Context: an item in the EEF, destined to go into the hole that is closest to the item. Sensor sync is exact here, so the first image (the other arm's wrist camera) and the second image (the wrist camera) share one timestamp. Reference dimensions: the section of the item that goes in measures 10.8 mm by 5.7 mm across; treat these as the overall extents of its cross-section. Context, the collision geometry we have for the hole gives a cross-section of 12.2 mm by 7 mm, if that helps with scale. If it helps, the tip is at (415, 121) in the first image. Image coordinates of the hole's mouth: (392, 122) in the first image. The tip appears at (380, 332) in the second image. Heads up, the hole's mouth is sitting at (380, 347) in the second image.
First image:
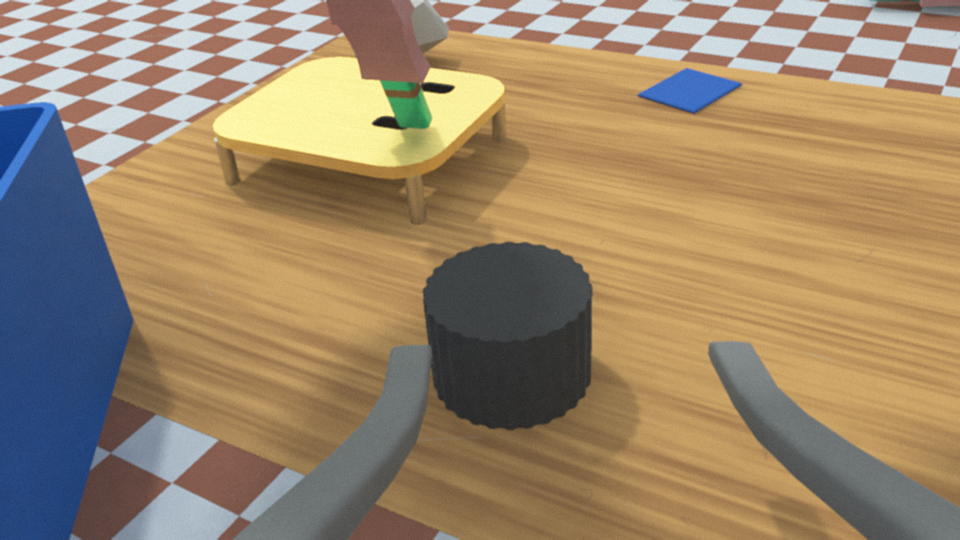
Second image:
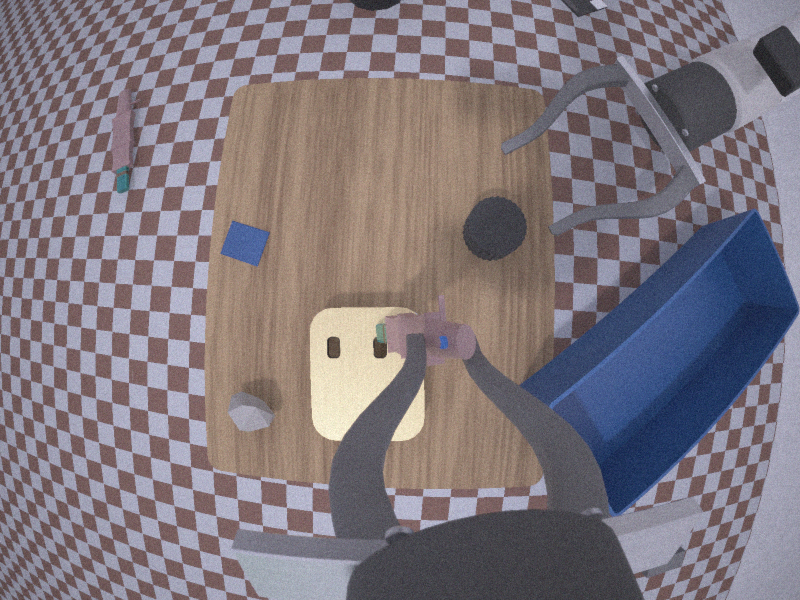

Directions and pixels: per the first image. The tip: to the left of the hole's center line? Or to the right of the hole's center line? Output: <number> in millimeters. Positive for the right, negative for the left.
+7.1
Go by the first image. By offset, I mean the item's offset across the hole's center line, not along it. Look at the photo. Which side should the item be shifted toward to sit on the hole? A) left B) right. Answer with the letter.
A
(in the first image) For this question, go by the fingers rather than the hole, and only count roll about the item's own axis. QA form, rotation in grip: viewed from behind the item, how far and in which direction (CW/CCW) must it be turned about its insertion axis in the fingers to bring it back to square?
5° CW
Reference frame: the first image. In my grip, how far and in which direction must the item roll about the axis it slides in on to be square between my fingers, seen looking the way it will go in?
5° clockwise
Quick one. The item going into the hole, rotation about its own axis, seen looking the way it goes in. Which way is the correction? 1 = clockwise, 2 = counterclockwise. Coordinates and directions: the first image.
1
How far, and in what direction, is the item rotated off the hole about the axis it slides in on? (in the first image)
5 degrees counterclockwise
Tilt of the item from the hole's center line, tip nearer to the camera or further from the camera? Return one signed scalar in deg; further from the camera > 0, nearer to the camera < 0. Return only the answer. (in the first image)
+18
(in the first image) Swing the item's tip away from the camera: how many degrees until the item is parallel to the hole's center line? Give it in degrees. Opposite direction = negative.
-18
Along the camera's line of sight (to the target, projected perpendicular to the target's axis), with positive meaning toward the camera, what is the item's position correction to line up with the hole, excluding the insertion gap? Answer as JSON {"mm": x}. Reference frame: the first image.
{"mm": -5.2}
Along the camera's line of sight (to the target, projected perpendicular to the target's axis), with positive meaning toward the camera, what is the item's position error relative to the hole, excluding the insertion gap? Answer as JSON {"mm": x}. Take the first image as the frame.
{"mm": 5.2}
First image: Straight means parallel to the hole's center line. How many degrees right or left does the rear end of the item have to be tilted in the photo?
12° right.
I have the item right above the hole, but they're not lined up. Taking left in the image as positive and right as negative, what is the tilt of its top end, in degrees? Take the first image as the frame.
12°
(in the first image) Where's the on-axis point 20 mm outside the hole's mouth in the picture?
(384, 61)
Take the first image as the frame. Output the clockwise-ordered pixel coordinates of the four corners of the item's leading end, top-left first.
(403, 114), (433, 116), (428, 129), (397, 127)
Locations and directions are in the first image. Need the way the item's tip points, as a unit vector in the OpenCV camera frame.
[0.23, 0.57, 0.79]
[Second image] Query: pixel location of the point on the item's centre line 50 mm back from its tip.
(413, 336)
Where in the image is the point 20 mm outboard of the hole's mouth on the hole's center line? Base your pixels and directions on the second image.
(378, 349)
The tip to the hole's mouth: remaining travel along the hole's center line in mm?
1.8 mm
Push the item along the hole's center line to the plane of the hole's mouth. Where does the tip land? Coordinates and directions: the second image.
(380, 332)
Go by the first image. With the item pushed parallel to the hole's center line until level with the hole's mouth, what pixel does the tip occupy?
(416, 127)
